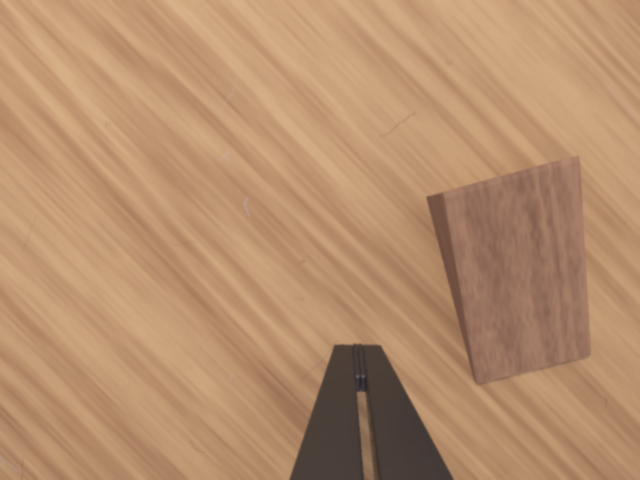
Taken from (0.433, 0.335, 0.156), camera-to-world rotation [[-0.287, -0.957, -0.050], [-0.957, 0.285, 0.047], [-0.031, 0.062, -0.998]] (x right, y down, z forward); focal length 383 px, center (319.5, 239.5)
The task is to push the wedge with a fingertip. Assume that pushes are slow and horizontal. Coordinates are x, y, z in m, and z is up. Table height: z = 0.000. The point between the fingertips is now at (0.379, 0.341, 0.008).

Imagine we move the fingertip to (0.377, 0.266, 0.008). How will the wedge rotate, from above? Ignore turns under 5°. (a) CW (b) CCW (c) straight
b

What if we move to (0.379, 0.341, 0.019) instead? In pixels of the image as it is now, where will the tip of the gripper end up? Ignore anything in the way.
(359, 361)

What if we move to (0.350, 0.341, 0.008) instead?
(377, 418)
